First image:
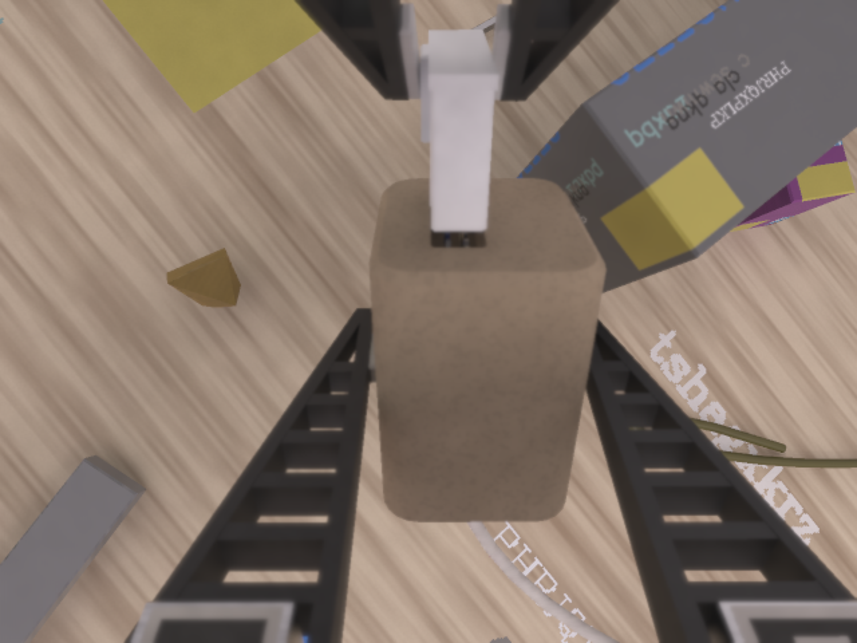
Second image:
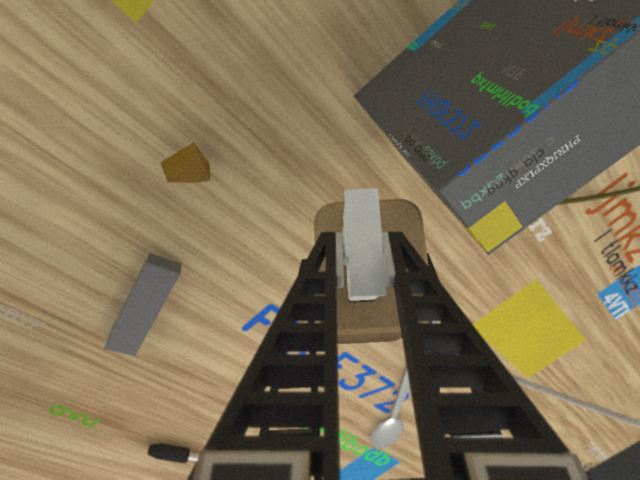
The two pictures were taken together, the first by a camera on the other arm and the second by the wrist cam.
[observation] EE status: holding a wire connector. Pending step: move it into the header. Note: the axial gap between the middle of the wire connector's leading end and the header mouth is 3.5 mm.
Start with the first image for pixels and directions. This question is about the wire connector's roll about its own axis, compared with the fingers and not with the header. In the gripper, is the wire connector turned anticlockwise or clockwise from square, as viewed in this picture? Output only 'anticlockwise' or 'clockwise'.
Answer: anticlockwise
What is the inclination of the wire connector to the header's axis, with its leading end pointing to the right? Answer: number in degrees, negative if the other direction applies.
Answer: 0
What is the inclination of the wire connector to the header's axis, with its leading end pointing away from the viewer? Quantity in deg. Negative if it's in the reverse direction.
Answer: 4
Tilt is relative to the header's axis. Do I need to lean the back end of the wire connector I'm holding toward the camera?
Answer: No.
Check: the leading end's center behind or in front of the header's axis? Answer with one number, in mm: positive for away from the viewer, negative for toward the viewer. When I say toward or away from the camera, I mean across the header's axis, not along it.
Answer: 0
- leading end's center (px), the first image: [455, 194]
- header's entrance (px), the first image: [455, 214]
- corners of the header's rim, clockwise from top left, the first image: [430, 187], [475, 187], [487, 247], [430, 248]
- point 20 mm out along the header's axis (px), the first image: [458, 93]
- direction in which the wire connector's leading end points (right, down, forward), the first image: [0.01, 0.80, 0.60]
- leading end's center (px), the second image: [359, 256]
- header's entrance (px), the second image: [358, 259]
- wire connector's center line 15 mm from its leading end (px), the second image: [362, 247]
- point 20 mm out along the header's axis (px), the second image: [363, 241]
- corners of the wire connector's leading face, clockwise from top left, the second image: [342, 215], [369, 214], [376, 299], [348, 300]
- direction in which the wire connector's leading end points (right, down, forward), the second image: [0.02, 0.21, 0.98]
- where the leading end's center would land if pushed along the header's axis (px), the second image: [358, 259]
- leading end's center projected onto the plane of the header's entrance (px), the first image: [455, 214]
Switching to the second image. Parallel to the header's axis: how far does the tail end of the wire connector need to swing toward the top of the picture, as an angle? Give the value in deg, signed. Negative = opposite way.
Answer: 4
